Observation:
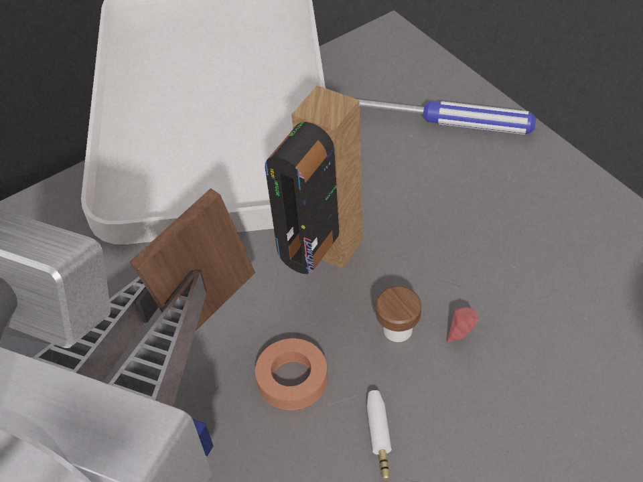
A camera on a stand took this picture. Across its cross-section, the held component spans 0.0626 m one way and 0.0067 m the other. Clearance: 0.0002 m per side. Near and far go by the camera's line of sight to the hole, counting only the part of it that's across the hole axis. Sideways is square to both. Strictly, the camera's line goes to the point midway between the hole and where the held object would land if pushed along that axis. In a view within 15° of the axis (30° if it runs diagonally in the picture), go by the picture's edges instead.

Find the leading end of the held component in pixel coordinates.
(234, 232)
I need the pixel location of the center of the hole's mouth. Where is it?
(291, 221)
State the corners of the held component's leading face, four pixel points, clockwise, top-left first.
(210, 187), (220, 194), (255, 272), (246, 266)
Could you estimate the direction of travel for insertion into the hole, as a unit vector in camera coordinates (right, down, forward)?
[0.51, -0.68, 0.53]
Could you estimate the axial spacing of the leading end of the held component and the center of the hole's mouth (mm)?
18.9 mm
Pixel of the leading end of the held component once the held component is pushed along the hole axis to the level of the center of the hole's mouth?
(256, 206)
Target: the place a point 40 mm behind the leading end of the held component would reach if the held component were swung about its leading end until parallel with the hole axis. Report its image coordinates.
(184, 292)
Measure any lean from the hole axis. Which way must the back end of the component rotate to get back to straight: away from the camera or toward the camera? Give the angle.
Toward the camera, 12°
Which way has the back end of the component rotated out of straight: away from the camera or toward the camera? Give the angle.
Away from the camera, 12°
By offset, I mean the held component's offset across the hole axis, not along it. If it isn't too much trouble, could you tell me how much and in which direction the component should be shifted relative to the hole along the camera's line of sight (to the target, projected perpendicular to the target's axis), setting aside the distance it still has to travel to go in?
9.9 mm toward the camera
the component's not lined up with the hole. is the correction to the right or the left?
to the right
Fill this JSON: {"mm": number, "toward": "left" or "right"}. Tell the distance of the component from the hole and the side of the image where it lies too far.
{"mm": 18.0, "toward": "left"}
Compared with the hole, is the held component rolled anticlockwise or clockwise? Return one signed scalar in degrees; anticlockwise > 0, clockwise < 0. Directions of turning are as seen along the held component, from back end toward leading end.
5
